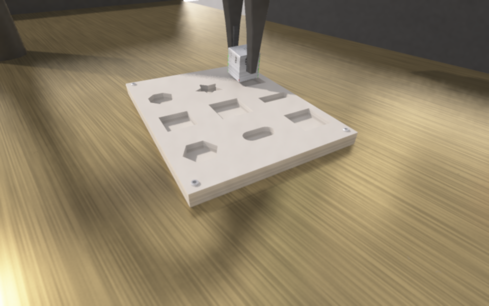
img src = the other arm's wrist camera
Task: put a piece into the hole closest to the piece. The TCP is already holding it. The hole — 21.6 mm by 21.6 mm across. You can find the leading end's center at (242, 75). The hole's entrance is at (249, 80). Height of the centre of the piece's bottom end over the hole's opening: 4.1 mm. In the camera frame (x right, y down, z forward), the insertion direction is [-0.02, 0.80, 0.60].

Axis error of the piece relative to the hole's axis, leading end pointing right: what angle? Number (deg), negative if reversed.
-2
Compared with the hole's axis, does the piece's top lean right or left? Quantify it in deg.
right, 2°
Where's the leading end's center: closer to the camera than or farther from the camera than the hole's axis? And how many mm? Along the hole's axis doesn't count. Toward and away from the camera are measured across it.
Can't tell exactly from this view: probably between 7 mm closer and 4 mm farther. A closer look or another angle would help.
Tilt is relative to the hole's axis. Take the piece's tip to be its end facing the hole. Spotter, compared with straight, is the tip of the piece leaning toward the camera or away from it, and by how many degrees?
Away from the camera, 7°
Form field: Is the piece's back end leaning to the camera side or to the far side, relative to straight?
The back end leans 7° to the camera side.
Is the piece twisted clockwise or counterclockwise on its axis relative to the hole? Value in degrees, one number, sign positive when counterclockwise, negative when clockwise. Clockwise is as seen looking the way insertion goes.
1
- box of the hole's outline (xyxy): [233, 74, 266, 86]
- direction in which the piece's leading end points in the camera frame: [-0.06, 0.72, 0.70]
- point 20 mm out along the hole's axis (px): (250, 57)
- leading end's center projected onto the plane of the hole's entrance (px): (242, 79)
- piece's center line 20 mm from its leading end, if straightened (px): (243, 52)
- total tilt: 8°
